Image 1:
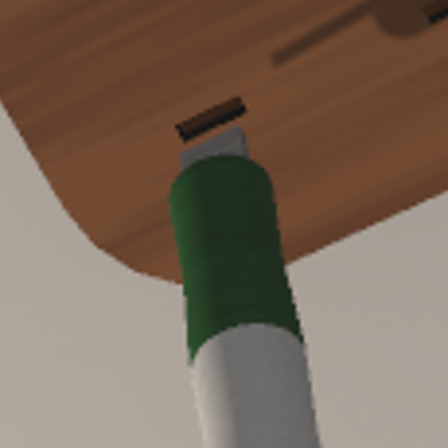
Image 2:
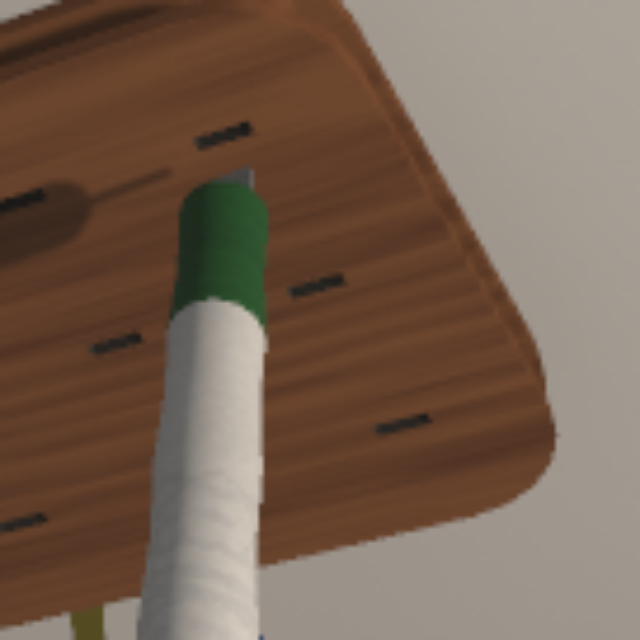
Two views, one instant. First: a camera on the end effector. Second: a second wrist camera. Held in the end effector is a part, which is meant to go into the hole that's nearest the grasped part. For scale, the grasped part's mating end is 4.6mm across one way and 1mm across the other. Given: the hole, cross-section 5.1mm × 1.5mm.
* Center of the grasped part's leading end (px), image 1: (212, 143)
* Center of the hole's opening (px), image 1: (211, 119)
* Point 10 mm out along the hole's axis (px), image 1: (214, 172)
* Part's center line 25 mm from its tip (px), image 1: (254, 395)
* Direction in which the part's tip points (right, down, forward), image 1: [-0.14, -0.70, 0.70]
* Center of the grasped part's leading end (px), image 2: (226, 180)
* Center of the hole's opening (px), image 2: (223, 136)
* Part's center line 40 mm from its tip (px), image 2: (205, 499)
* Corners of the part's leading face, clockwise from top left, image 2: (197, 185), (249, 164), (255, 174), (203, 195)
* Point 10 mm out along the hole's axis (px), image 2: (227, 224)
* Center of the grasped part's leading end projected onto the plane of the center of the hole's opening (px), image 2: (224, 136)
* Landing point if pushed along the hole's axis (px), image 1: (210, 117)
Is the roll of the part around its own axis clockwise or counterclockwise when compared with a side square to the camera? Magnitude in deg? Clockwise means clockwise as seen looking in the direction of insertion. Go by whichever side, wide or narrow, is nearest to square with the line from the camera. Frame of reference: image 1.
Counterclockwise, 22°
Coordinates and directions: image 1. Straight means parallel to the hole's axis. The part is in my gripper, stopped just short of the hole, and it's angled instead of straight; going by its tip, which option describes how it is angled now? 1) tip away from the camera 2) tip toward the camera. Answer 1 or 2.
2
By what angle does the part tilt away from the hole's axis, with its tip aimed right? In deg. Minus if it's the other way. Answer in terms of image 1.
-3
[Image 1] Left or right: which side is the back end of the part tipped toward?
Right
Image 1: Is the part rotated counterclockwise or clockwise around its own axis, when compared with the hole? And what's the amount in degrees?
Counterclockwise, 3°
